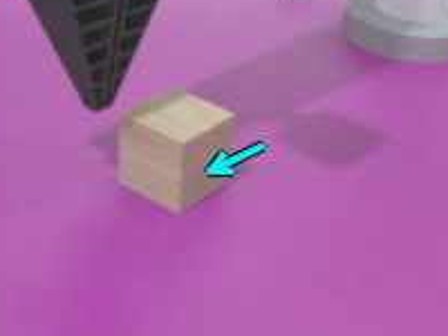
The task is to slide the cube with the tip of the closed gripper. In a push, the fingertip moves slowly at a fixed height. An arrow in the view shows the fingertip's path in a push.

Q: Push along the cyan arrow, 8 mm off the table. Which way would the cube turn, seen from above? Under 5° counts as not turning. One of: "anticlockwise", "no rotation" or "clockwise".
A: clockwise

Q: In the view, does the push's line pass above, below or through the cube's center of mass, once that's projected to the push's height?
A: Below it

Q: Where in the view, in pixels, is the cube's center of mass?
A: (176, 148)

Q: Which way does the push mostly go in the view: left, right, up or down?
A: left

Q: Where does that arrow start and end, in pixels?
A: From (261, 146) to (210, 170)
